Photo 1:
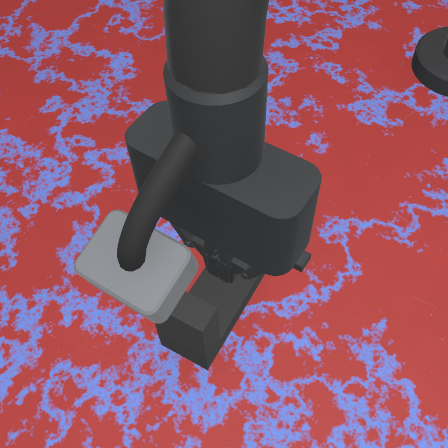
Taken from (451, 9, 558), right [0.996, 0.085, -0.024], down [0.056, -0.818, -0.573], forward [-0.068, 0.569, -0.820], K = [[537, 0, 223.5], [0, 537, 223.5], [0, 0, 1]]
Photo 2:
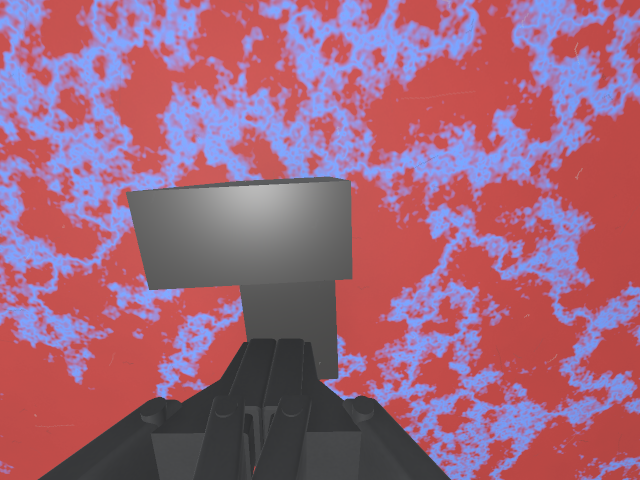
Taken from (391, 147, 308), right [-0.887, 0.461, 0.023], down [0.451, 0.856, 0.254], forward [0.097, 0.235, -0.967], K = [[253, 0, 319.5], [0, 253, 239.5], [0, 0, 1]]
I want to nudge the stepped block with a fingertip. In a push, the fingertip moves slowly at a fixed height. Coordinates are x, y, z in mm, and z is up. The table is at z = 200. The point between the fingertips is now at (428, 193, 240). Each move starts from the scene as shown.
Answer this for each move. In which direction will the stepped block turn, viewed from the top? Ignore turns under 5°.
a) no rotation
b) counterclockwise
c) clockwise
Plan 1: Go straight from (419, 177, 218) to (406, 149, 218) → a
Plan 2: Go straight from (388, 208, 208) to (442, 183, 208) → c
